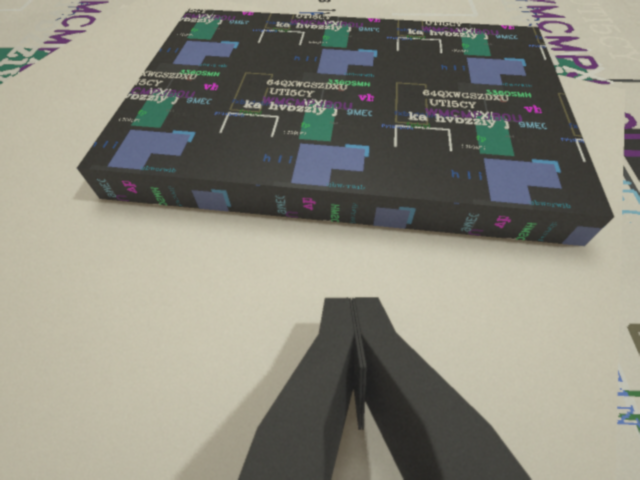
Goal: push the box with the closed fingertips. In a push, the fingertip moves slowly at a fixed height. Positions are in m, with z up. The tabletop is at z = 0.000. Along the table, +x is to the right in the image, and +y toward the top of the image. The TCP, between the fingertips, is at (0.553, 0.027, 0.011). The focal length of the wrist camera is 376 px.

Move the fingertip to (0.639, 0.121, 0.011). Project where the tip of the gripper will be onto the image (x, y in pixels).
(519, 139)

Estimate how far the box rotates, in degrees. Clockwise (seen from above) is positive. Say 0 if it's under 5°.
-25
